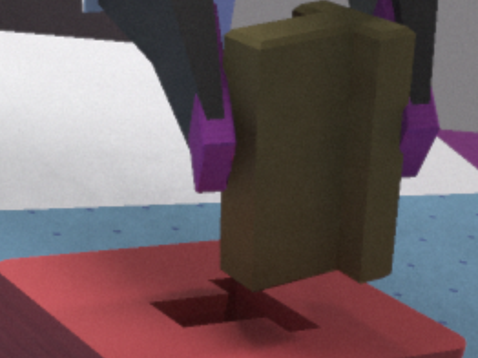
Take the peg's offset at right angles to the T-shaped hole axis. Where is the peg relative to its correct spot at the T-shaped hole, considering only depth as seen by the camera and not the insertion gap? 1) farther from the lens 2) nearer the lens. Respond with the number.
1
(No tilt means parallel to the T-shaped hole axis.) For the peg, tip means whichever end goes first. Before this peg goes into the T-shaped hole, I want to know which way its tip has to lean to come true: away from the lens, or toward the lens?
Toward the lens
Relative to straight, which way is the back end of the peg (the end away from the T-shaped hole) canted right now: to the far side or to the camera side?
Camera side
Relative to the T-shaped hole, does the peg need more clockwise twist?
No.
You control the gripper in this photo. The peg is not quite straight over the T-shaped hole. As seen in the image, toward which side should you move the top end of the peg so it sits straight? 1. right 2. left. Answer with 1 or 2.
1
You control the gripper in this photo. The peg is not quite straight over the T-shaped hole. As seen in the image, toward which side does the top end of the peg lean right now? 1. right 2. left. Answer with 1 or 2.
2
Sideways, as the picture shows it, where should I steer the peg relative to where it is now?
Further left
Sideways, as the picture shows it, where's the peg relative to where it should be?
Too far right
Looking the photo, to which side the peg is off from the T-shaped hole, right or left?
Right
